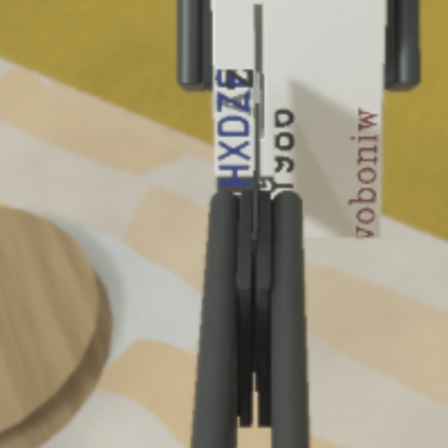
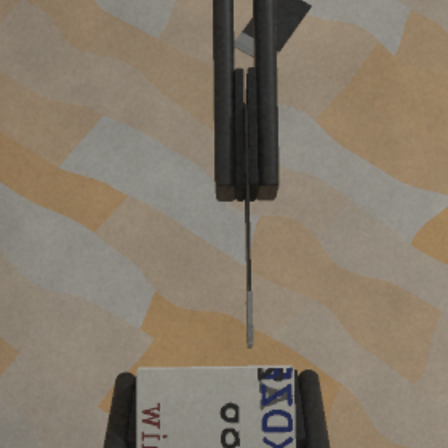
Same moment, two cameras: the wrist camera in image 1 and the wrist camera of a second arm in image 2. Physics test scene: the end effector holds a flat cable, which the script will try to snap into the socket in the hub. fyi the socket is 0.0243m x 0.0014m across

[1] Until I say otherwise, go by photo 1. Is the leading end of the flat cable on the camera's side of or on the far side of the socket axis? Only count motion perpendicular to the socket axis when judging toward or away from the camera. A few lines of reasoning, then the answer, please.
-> Photo 1: tip at [257, 139], socket at [259, 73]
Photo 2: tip at [250, 346], socket at [249, 369]
Let g be the gap along the axis, d the offset away from photo 1's camera, and s the offset to the right in photo 1
s ≈ -0.1 mm
In photo 1 it looks 10.5 mm out along the axis: 0.46 g + 0.89 d = 10.5
In photo 2 it looks 4.6 mm out along the axis: 1.0 g - 0.03 d = 4.6
Solving: g = 4.9 mm, d = 9.3 mm
So: Far side

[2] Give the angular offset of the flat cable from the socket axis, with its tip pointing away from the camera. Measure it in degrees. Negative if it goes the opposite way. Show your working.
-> Tip at [257, 139]
30 mm back along its center line: [256, 244]
If it were straight, that would be at [255, 246]
The difference has a component of 1.8 px towards the camera
At about 5.98 px/mm, that's 1.8 / 5.98 = 0.3 mm
Its back end leans asin(0.3 / 30) = 1° that way, so its tip points away from the camera
So: 1
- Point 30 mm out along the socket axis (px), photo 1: [257, 171]
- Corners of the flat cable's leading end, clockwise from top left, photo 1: [254, 73], [260, 73], [261, 203], [255, 203]
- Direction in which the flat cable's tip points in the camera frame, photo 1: [0.00, -0.38, 0.92]
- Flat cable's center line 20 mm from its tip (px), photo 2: [248, 248]
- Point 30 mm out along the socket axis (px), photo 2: [247, 215]
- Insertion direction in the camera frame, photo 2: [0.01, 0.99, -0.15]
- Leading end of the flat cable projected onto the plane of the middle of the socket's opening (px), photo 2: [250, 370]
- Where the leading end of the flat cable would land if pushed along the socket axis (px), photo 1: [258, 124]

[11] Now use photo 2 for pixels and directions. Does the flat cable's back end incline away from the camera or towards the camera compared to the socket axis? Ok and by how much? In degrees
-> 1° towards

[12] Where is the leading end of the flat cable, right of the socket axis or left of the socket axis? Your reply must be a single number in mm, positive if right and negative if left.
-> 0.1
